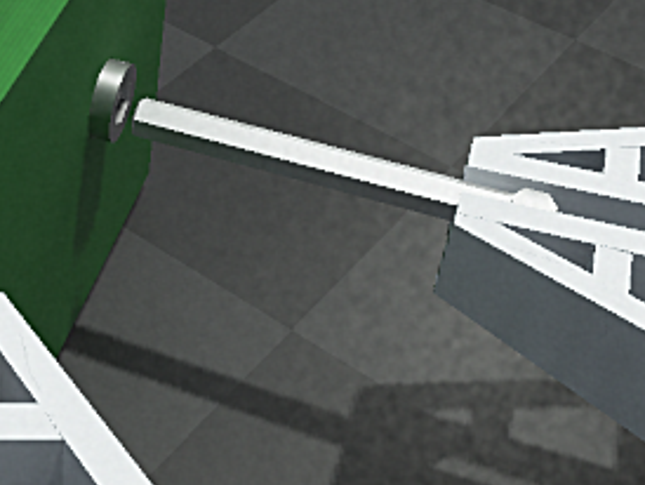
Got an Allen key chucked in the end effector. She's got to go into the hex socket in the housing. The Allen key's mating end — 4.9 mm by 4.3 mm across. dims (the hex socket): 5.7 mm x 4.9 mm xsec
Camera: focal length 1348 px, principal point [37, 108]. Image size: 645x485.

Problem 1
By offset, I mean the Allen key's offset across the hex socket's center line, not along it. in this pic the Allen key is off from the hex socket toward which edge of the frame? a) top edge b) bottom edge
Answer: b
